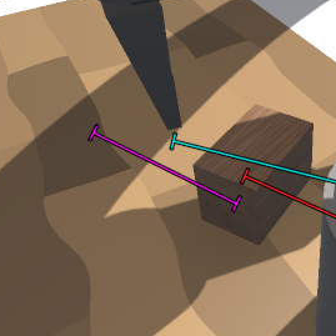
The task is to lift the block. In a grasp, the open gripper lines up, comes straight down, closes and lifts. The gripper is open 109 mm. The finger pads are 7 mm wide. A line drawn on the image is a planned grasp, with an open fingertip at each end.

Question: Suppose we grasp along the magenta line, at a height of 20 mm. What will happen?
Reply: A finger hits the block on the way in.
